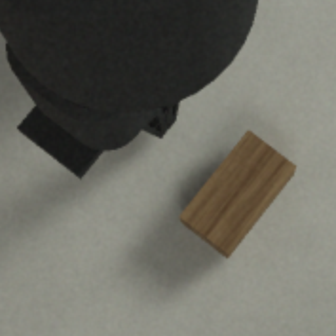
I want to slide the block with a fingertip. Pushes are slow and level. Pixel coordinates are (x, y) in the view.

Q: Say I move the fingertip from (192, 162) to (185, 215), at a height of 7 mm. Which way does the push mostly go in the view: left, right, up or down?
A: down

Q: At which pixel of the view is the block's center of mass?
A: (237, 195)

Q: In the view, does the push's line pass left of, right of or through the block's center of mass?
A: Left of it

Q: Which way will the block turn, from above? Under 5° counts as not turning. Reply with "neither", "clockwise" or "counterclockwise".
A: counterclockwise
